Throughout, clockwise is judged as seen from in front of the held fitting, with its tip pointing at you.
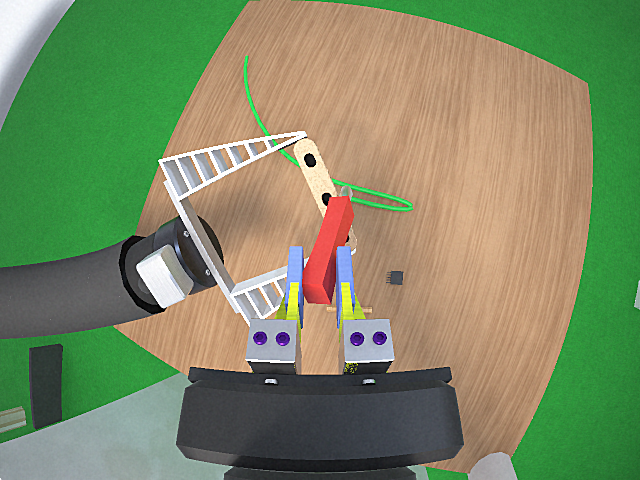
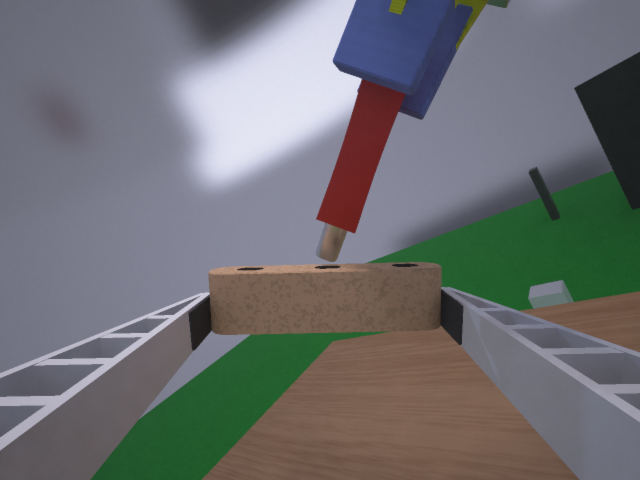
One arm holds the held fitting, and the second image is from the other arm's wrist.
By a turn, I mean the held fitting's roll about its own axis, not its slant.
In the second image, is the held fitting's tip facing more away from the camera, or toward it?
Away
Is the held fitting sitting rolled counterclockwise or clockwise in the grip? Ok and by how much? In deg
Clockwise, 17°
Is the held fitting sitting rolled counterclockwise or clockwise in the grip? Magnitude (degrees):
Clockwise, 17°
